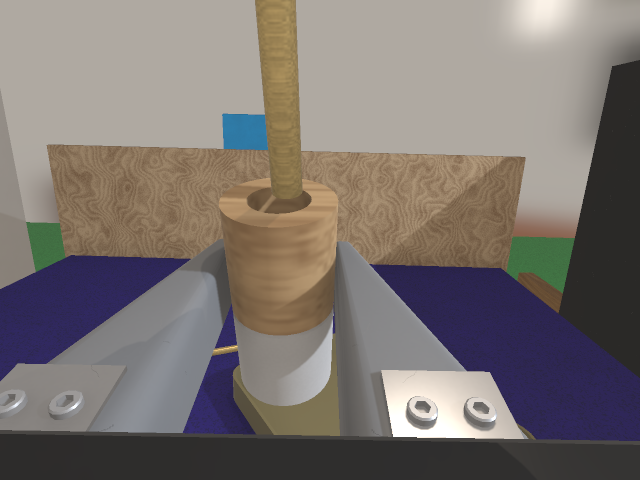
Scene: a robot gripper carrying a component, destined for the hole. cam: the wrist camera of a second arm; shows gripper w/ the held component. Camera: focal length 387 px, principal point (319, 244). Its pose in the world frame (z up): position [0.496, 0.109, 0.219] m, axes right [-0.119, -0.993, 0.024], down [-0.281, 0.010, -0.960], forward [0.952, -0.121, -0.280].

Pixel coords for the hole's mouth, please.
(279, 199)

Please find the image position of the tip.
(287, 191)

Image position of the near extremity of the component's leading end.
(287, 199)

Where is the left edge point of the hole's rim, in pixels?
(246, 200)

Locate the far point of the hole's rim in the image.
(279, 186)

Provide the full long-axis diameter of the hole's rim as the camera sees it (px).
65

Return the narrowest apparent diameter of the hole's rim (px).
27

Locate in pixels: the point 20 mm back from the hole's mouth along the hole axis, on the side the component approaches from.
(275, 114)

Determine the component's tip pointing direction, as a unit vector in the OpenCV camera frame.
[0.00, 0.81, 0.59]

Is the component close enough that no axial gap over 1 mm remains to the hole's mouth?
Yes

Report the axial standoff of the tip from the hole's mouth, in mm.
0.8

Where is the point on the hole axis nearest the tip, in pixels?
(279, 196)

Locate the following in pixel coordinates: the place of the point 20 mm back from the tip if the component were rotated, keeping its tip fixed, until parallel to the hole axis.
(284, 107)

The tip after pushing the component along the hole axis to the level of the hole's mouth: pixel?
(287, 194)

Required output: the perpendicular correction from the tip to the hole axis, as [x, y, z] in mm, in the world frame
[-2.7, 2.0, -0.8]

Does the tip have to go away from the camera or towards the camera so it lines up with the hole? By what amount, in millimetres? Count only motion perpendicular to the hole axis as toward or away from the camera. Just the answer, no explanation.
2.8 mm towards

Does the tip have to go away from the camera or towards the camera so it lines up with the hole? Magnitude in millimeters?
2.8 mm towards

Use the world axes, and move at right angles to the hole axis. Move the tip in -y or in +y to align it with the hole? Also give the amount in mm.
2.0 mm +y

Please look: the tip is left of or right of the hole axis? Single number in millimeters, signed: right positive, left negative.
2.0

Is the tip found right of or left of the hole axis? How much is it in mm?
2.0 mm right

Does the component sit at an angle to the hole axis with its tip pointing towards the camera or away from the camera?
Away

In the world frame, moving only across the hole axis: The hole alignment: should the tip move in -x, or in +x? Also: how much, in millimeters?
2.7 mm -x
